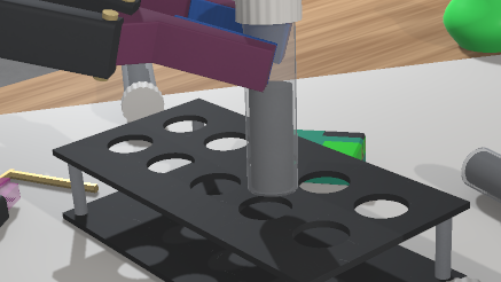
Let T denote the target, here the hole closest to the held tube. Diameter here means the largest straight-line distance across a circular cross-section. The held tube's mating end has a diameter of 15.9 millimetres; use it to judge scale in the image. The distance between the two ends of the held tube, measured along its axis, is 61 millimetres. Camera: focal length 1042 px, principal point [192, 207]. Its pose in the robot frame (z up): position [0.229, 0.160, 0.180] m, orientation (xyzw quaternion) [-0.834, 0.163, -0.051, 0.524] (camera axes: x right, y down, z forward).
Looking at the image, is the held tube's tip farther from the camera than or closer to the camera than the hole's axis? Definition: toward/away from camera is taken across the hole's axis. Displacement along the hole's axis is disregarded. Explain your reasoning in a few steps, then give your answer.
Lower end at [272, 190], hole at [265, 207]
Gap along the axis ≈ 7.3 mm
Pushed straight in, it lands at [274, 210]
Its miss has a component of 3.7 px closer to the camera
Scale that way ≈ 1.41 px/mm
Offset = 3.7 / 1.41 = 2.6 mm
Final answer: closer

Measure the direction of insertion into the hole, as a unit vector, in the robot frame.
[0.00, 0.00, -1.00]

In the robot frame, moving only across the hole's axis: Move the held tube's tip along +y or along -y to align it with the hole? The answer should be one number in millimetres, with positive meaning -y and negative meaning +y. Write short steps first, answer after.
Move right ≈ -2.7 mm, along [0.93, -0.36, 0.00]
Move farther from the camera ≈ 2.6 mm, along [0.36, 0.93, 0.00]
y: -2.7 × -0.36 + 2.6 × 0.93 = 3.4 mm
Final answer: -3.4

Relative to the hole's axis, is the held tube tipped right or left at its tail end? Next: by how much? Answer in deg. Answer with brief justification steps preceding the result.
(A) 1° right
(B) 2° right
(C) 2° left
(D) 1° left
Lower end at [272, 190]
50 mm back along its center line: [269, 31]
If it were straight, that would be at [264, 37]
The difference has a component of 5.5 px right
At about 3.37 px/mm, that's 5.5 / 3.37 = 1.6 mm
Its tail end leans asin(1.6 / 50) = 2° that way, so its lower end points left
Final answer: B

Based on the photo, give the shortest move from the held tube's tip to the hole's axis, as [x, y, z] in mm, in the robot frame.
[-1.6, 3.4, 0.0]

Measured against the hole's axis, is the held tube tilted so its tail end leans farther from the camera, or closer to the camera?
farther

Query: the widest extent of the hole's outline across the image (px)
54 px

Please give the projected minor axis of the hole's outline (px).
24 px

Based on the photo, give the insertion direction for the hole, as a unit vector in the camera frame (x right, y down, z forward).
[0.09, 0.89, 0.44]

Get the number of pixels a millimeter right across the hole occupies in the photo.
3.1

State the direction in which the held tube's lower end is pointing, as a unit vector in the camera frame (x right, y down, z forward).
[0.05, 0.95, 0.30]

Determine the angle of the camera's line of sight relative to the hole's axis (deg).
63°
